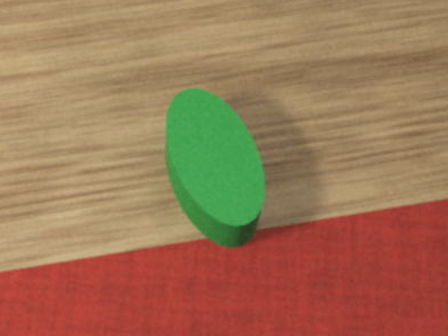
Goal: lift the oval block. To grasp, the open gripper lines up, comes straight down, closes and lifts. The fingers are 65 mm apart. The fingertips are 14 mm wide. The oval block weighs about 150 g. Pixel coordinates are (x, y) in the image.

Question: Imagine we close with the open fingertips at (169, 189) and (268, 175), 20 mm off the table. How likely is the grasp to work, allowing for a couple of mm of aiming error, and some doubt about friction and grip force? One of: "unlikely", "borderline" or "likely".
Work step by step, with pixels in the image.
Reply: Way in: clear.
The fingers overlap it by 19 mm from their tips.
Width at the pads: 54 mm
Once gripped, the pads press on it about 5° from head-on.
Weight: about 150 g
Center of mass: (212, 167), 12 mm horizontally from the middle of where it's gripped
The pads can hold that.
Answer: likely
